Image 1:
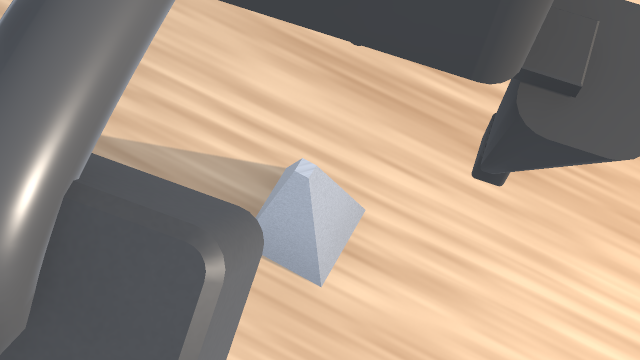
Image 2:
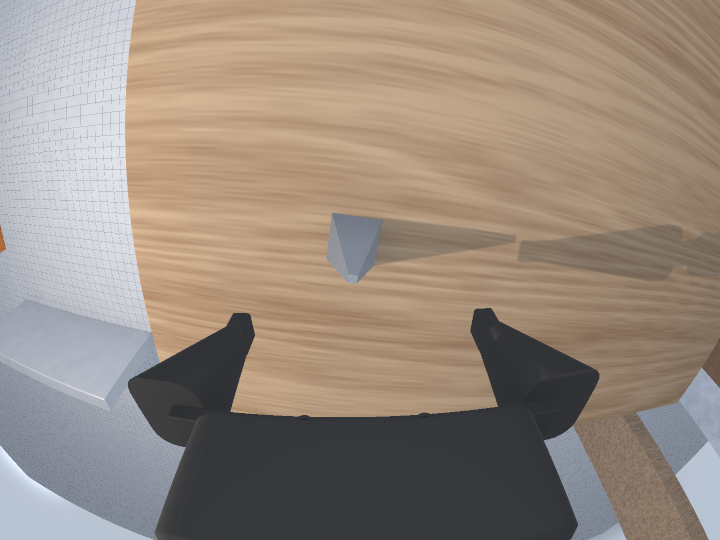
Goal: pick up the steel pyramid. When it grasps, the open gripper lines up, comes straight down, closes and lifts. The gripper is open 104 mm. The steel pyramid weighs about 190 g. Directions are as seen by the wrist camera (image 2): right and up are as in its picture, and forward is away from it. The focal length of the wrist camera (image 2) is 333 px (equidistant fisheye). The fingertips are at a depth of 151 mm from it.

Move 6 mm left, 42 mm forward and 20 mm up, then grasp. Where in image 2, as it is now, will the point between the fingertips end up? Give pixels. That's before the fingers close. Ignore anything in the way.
(351, 278)

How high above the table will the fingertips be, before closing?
39 mm

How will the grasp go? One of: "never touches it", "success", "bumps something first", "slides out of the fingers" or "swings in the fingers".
success
